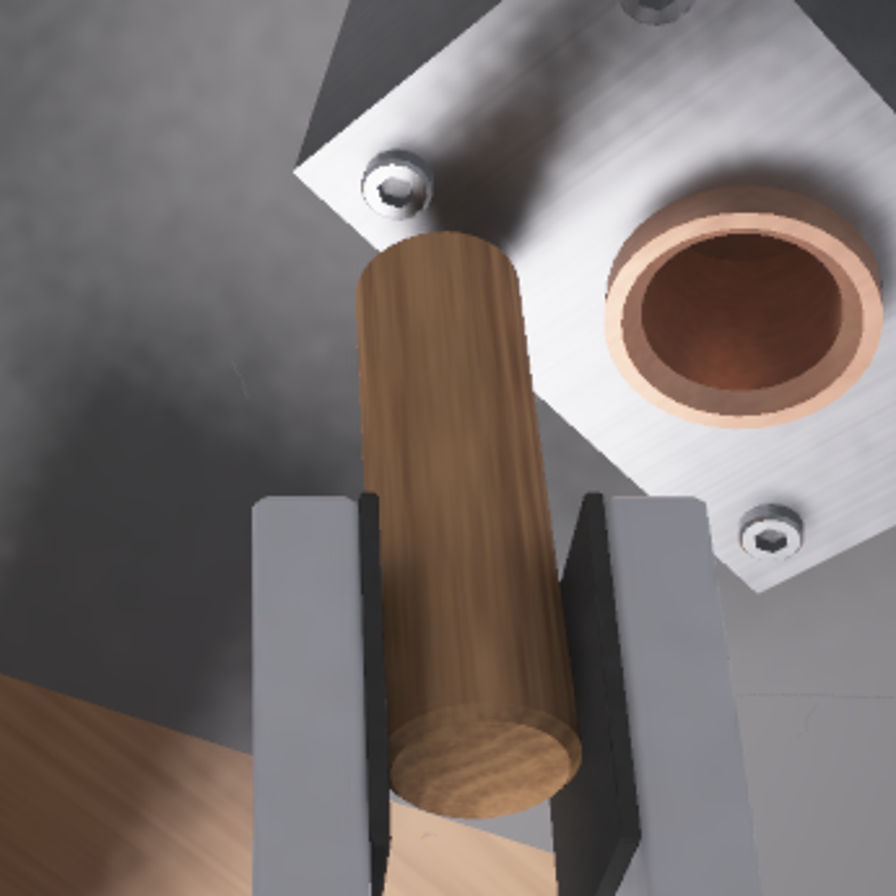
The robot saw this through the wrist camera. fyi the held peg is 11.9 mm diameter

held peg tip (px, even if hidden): (437, 287)
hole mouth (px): (740, 326)
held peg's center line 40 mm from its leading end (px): (478, 752)
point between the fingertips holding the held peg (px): (464, 583)
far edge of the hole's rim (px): (726, 401)
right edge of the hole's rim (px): (842, 336)
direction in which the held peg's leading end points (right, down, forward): [-0.01, -0.76, 0.65]
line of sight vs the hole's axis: 37.6°
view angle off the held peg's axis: 42.6°
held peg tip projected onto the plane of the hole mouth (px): (439, 277)
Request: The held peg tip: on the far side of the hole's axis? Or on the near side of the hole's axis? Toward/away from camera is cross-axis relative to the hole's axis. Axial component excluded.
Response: near side
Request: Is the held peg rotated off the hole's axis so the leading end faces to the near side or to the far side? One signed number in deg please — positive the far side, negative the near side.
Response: -5.5
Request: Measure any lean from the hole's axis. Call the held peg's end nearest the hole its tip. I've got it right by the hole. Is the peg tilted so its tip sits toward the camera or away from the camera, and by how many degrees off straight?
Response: Tip toward the camera, 5.5°
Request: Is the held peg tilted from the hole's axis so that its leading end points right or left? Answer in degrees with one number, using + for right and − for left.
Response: -11.0
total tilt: 12.3°
